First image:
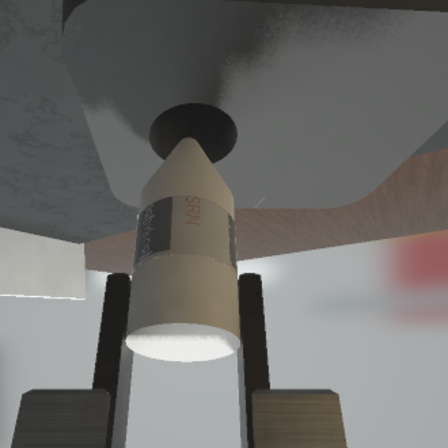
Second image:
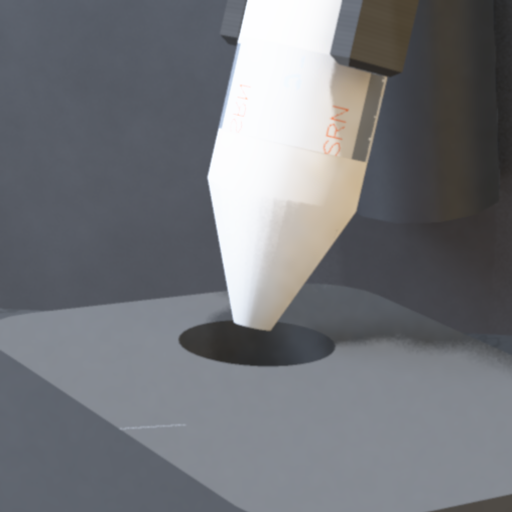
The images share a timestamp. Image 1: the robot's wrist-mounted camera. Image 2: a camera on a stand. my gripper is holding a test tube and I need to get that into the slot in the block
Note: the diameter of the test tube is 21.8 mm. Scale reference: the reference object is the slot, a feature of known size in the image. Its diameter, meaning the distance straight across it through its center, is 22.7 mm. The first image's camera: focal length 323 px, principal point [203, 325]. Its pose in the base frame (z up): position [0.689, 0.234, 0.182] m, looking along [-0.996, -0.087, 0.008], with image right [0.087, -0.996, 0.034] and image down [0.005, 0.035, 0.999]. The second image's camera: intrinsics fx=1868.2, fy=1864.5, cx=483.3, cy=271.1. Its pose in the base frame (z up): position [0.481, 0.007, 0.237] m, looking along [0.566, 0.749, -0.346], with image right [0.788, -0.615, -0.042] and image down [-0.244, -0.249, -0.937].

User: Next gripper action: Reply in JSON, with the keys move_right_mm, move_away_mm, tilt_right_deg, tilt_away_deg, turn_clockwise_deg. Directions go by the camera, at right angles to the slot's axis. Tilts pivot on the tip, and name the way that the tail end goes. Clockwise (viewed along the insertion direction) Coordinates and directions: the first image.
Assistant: {"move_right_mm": 1.3, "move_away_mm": -0.1, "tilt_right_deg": 3, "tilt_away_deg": 14, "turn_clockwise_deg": 0}
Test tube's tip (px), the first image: [188, 147]
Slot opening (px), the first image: [193, 139]
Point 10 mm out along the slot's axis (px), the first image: [195, 175]
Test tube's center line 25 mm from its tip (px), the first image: [186, 225]
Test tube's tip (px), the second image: [252, 325]
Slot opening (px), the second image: [257, 342]
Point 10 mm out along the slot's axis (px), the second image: [261, 275]
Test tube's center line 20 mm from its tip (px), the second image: [283, 191]
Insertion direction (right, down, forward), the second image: [-0.08, 0.96, 0.25]
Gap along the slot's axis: 2 mm
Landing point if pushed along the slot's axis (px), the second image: [251, 339]
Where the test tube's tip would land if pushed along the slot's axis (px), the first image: [188, 139]
